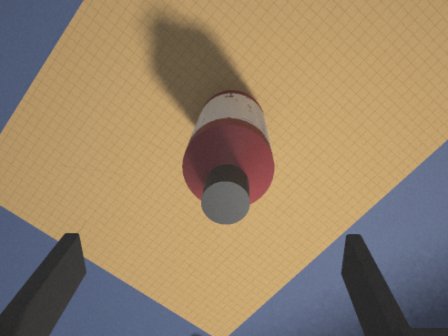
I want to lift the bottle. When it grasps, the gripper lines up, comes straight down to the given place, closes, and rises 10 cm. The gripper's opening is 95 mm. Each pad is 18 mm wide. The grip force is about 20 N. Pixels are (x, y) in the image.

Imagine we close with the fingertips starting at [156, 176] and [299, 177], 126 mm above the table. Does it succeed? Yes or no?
Yes
